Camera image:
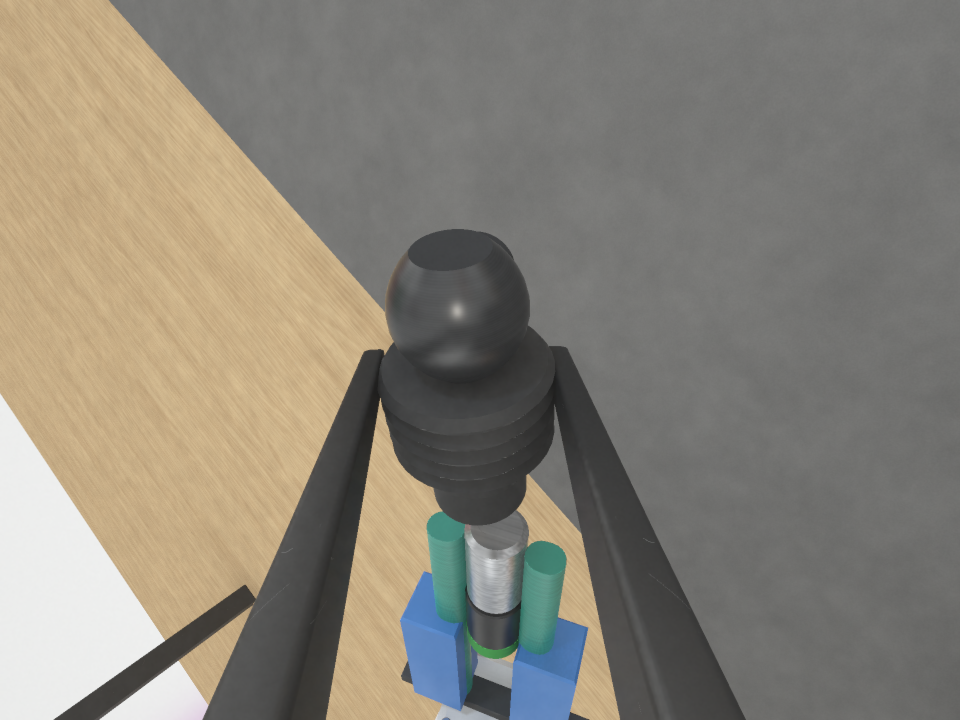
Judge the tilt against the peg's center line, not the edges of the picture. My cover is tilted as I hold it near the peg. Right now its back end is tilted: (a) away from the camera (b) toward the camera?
b

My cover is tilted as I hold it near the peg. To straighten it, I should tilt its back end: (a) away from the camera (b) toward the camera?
a

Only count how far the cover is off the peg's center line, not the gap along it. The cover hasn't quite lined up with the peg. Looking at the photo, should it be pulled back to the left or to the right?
It should be pulled back to the right.

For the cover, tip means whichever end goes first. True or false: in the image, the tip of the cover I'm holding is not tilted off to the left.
True

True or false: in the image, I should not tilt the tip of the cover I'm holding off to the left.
False

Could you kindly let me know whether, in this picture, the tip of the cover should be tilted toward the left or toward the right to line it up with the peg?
The tip should be tilted toward the left.

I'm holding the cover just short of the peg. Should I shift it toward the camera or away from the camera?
I should shift it away from the camera.

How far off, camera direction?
4.4 mm too close to the camera.
